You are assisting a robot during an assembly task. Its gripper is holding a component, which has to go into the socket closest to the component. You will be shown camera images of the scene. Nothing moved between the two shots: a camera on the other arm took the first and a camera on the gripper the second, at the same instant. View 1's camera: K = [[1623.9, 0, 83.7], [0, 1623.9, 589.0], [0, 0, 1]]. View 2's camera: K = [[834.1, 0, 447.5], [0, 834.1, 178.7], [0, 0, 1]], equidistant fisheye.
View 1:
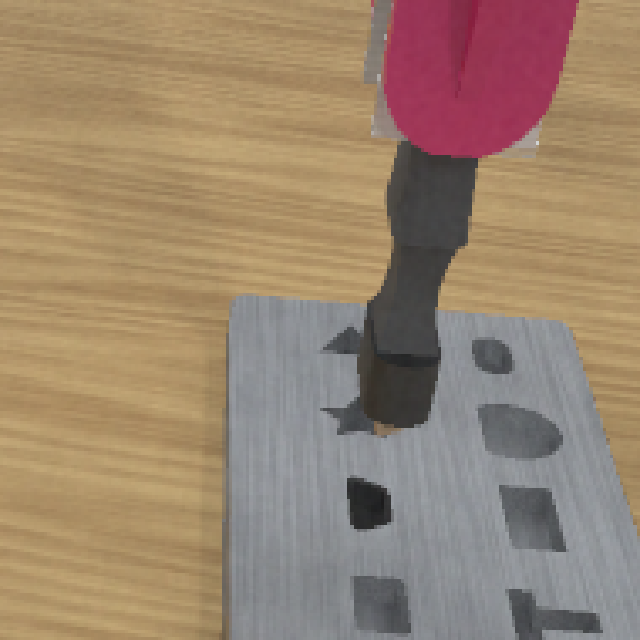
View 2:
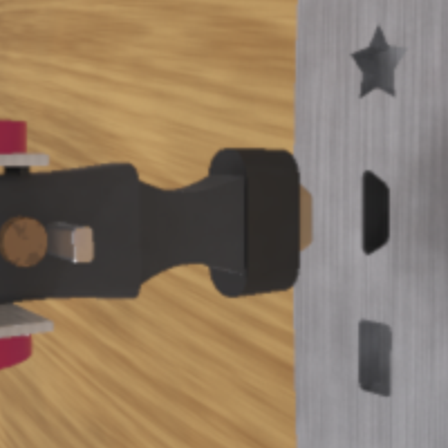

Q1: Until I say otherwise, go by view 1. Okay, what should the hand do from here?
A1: It's lined up and straight, so slide it straight in.
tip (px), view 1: (386, 416)
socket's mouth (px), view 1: (369, 504)
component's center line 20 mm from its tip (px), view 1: (407, 308)
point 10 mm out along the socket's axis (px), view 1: (379, 455)
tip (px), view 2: (303, 218)
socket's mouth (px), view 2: (375, 213)
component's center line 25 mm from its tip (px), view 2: (180, 226)
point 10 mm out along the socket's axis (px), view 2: (336, 216)
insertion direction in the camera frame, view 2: [0.63, -0.02, 0.77]
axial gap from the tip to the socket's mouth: 18 mm
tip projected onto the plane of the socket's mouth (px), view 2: (375, 213)
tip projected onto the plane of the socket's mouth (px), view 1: (369, 504)
